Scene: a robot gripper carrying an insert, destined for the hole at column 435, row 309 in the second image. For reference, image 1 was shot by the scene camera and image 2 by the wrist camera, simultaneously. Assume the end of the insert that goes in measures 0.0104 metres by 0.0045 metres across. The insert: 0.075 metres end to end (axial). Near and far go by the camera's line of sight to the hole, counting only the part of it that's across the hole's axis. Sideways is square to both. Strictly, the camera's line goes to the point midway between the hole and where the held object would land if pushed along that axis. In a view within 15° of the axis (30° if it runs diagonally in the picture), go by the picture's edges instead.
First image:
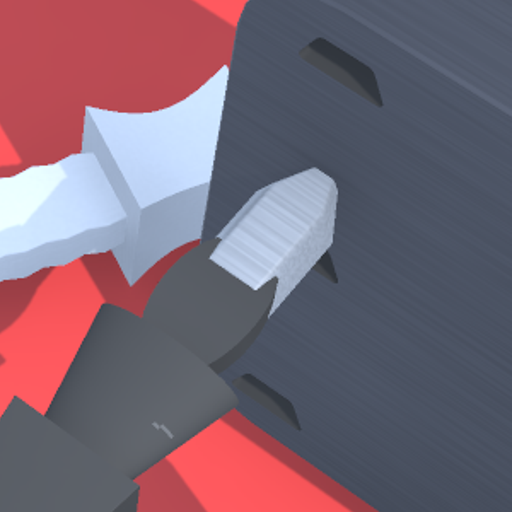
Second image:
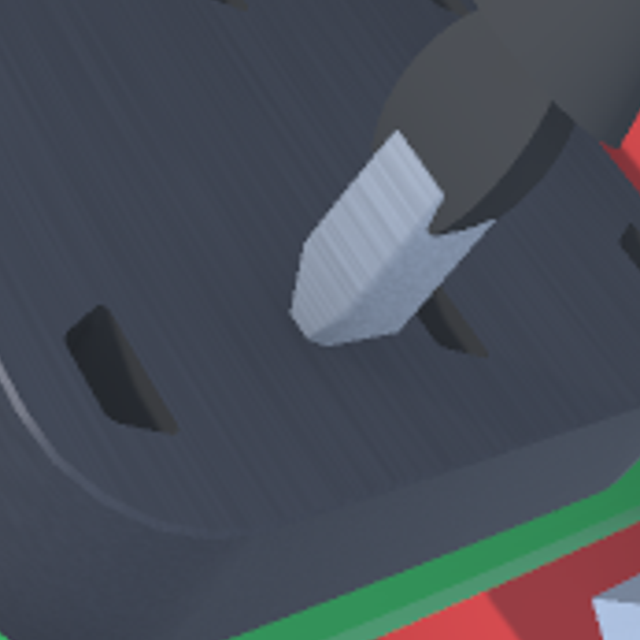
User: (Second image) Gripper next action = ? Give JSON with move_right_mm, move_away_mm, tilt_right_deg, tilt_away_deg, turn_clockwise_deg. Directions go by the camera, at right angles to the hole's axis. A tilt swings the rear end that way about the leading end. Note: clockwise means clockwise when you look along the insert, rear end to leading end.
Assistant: {"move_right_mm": 7.2, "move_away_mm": 12.5, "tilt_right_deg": -2, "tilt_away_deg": -5, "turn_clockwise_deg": -2}
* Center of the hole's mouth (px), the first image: (302, 247)
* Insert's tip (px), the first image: (323, 177)
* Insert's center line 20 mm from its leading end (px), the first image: (215, 301)
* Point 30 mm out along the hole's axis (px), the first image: (142, 416)
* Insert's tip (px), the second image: (306, 325)
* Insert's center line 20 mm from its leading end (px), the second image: (464, 134)
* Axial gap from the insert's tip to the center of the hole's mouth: 0.2 mm
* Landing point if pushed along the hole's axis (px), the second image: (305, 327)
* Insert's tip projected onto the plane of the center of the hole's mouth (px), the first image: (324, 176)
